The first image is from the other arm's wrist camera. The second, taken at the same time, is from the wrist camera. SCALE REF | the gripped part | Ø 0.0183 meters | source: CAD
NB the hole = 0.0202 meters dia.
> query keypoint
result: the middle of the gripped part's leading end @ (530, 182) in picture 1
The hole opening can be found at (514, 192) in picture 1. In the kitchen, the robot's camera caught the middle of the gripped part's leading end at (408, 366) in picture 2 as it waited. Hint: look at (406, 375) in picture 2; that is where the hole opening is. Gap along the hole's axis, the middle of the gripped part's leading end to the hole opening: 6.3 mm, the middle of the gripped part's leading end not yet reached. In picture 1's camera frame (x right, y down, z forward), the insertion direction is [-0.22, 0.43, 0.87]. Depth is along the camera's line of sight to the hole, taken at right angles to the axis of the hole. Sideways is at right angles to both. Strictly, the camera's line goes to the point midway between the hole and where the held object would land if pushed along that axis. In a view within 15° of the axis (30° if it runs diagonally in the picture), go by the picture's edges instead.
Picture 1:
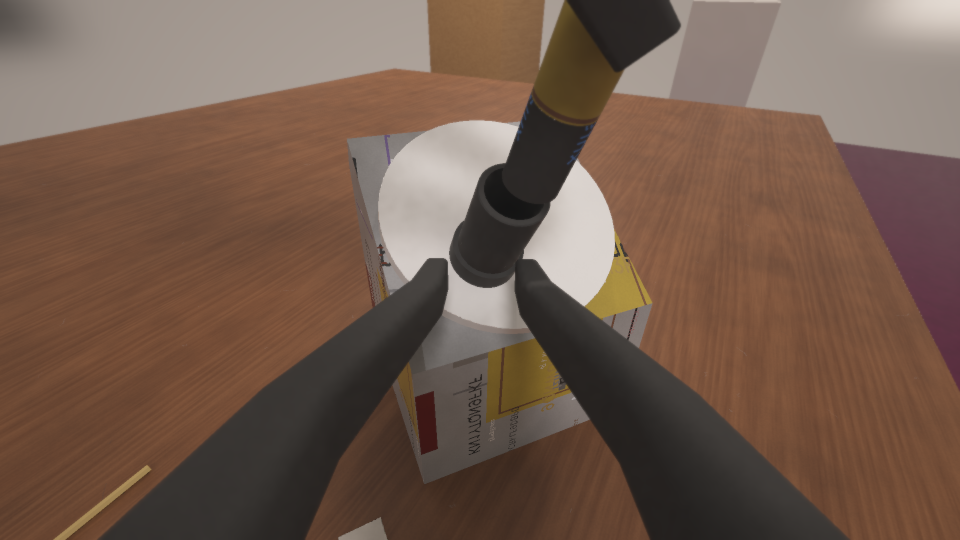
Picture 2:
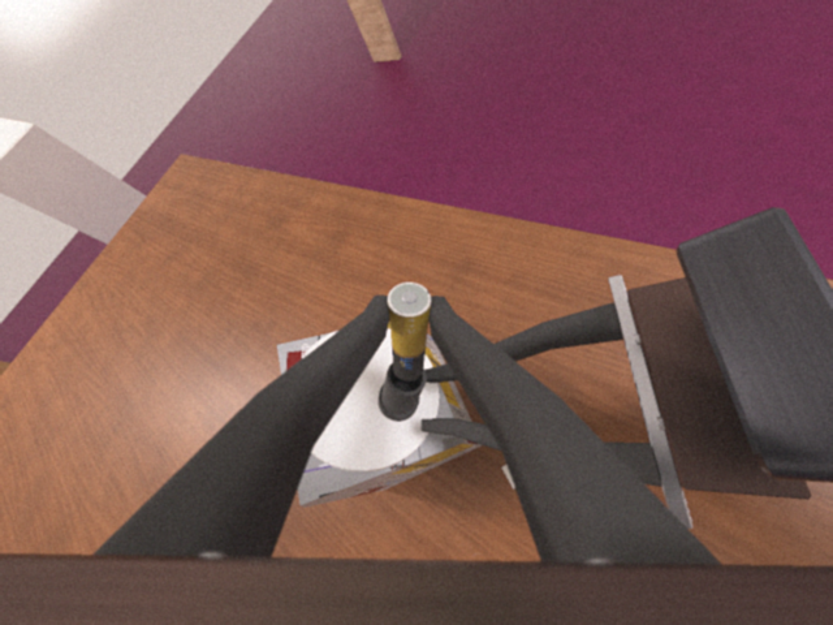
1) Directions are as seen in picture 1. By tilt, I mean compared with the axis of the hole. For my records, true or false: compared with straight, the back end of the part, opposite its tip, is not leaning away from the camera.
False
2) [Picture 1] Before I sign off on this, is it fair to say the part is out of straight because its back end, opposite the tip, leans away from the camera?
Yes
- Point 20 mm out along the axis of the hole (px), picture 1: (536, 149)
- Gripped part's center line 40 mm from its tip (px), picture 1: (586, 56)
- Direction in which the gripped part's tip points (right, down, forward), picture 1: [-0.22, 0.55, 0.80]
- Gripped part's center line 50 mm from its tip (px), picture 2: (409, 318)
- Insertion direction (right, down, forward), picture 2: [-0.15, 0.59, 0.79]
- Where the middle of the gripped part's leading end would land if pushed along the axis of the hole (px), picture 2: (406, 371)
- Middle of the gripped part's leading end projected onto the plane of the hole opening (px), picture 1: (523, 194)
